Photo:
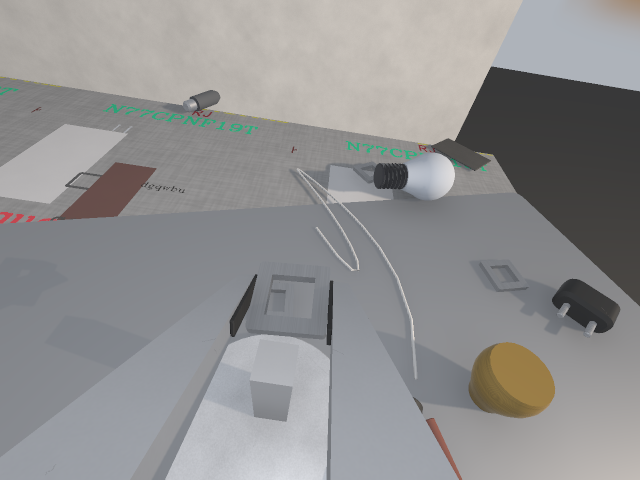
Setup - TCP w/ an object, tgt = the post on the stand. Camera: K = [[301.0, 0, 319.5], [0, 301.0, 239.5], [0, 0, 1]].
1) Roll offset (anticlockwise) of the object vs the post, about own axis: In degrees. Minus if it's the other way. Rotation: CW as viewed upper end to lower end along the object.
2

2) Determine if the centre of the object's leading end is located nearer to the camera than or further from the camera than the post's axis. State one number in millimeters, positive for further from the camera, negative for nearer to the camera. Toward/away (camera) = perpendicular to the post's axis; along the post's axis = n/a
16.1

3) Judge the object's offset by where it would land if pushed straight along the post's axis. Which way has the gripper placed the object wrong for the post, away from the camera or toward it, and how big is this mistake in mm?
Away from the camera, 16.1 mm.

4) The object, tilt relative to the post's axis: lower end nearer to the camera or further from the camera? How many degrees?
5 degrees further

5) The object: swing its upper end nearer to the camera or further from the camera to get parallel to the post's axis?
Further

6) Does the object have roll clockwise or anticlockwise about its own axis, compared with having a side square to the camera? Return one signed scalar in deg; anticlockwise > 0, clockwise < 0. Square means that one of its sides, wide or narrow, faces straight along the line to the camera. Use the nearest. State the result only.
-13

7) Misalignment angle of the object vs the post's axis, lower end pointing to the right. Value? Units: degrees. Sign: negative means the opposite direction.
5

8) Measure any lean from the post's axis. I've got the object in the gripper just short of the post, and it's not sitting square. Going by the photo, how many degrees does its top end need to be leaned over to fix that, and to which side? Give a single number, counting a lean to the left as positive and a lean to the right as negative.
-5°
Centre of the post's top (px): (275, 361)
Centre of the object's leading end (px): (291, 300)
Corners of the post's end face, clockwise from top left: (259, 339), (299, 345), (292, 386), (249, 380)
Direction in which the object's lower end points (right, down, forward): [-0.03, 0.62, 0.78]
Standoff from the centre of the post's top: 21.9 mm
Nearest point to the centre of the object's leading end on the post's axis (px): (276, 338)
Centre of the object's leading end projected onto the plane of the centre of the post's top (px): (288, 326)
